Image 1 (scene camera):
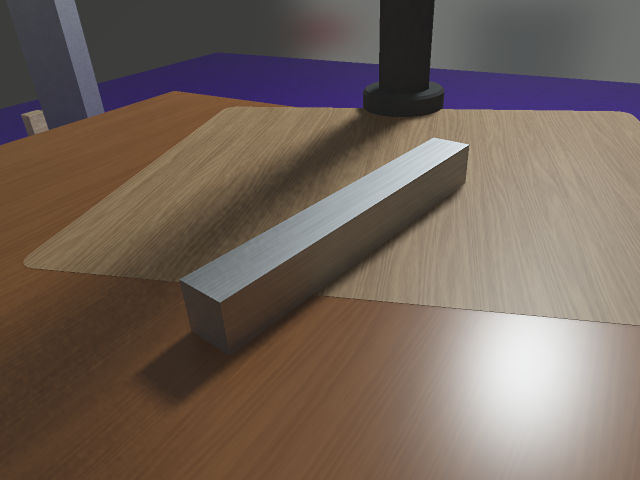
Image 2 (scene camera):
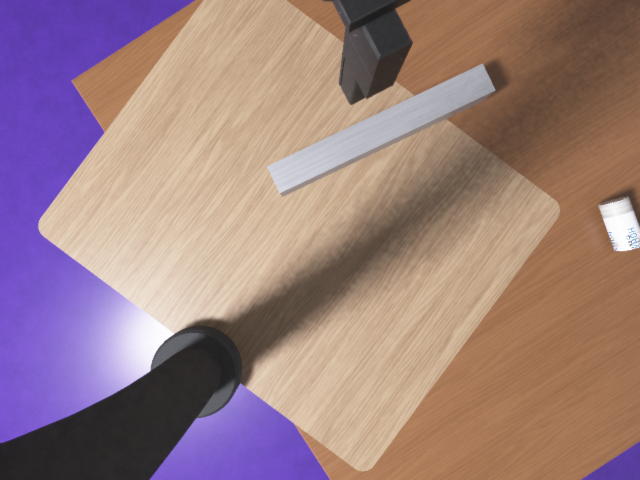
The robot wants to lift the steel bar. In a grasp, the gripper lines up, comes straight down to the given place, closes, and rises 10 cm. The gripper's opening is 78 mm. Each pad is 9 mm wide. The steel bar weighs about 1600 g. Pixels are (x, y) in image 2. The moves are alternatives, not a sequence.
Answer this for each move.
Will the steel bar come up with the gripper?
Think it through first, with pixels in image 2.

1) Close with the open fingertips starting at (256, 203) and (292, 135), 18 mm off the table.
Way in: clear.
The fingers overlap it by 13 mm from their tips.
They meet a corner or a slope.
That's too steep for friction to hold.
Answer: No.

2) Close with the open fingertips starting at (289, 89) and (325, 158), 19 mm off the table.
Way in: a finger hits the steel bar at (334, 166).
Answer: No.
